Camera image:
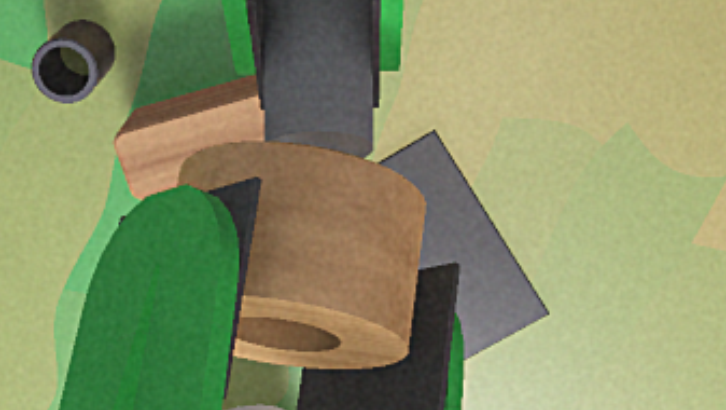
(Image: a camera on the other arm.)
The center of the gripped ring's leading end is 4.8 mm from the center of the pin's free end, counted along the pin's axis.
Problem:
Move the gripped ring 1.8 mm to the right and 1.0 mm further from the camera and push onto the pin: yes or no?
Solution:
No. Swing the gripped ring's back end 9° to the right and 4° further from the camera, pivoting on its leading end. Then make that move, and guide it straight on.
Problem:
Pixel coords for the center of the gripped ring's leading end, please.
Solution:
x=303, y=189
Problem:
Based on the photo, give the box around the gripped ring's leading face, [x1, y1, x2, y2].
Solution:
[180, 139, 426, 232]
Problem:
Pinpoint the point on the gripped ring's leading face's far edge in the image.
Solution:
x=303, y=229
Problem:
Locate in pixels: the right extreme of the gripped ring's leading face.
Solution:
x=425, y=206
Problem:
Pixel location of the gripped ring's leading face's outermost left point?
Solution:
x=180, y=173
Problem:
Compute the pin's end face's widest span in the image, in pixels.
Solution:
110 px
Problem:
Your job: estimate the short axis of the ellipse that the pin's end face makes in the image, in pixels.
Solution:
35 px
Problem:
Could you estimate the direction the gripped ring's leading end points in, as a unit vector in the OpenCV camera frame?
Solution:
[0.13, -0.94, 0.32]
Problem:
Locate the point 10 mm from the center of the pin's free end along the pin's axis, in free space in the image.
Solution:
x=320, y=239
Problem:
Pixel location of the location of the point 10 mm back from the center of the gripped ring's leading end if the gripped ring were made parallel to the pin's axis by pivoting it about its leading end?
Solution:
x=304, y=282
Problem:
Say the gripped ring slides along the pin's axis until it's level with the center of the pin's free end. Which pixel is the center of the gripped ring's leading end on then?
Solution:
x=302, y=146
